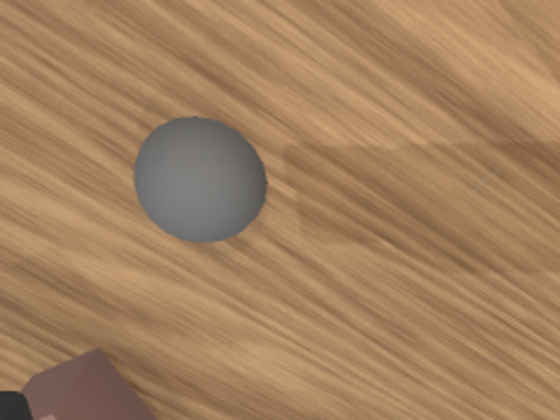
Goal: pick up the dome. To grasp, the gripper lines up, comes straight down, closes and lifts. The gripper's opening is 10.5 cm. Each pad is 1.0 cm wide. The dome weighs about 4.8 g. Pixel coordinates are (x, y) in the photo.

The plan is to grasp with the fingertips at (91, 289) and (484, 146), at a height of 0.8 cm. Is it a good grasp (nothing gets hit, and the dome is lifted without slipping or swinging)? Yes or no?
No
